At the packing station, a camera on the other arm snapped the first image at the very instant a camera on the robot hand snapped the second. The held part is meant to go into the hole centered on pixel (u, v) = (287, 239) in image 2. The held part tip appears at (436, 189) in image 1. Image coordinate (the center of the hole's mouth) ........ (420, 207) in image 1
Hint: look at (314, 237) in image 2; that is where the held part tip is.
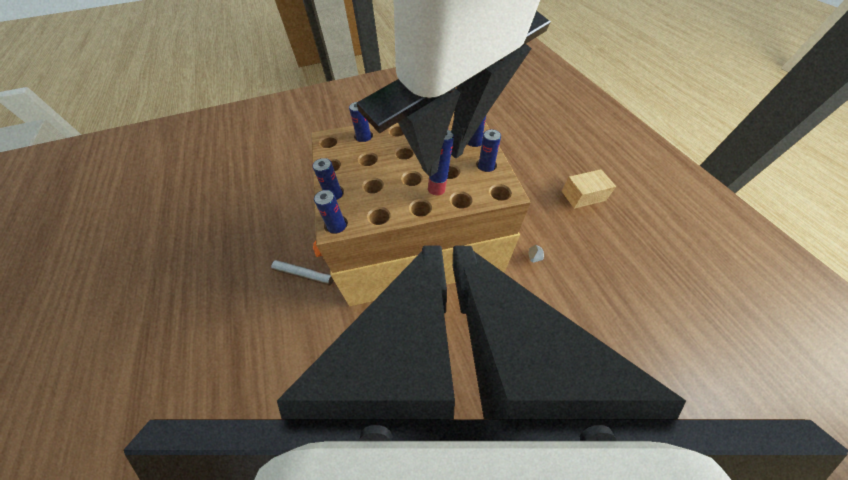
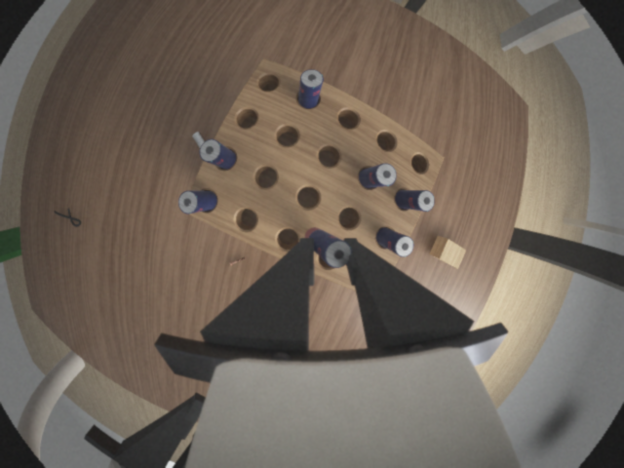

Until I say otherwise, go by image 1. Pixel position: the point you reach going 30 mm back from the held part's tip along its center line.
(440, 158)
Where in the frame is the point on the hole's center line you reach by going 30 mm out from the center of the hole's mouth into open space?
(419, 180)
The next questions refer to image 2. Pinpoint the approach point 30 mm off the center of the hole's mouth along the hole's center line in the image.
(286, 249)
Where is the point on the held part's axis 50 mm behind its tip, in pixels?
(338, 254)
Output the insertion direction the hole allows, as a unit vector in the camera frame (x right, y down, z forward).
[-0.09, -0.17, 0.98]
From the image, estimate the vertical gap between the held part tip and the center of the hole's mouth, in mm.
6 mm
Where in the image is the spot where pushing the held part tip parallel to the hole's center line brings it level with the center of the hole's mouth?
(313, 235)
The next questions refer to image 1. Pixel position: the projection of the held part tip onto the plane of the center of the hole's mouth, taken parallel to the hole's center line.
(436, 194)
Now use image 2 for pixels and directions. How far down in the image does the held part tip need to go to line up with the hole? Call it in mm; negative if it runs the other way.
+2
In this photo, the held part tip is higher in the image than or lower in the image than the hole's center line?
Higher
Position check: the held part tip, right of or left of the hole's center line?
Right
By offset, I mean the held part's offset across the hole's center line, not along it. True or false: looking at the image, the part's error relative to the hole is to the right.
True
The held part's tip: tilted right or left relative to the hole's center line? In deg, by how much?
Left, 8°
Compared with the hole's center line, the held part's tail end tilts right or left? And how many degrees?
Right, 8°
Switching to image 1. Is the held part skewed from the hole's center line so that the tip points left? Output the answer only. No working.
Yes
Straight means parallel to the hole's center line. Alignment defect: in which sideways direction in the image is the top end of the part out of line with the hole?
Right
